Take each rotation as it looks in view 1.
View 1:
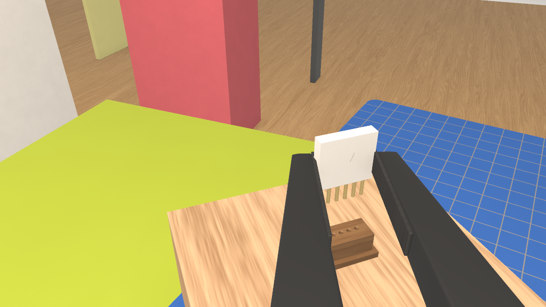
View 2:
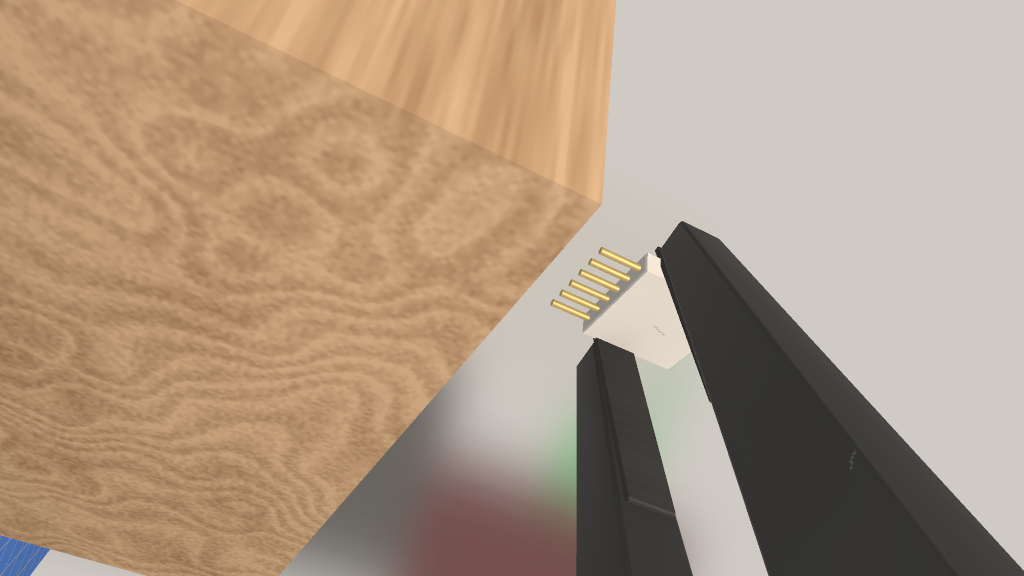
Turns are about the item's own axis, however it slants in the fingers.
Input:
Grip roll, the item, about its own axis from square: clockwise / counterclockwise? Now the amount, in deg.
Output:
Counterclockwise, 18.6°
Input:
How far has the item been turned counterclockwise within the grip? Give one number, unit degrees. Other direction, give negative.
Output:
18.6
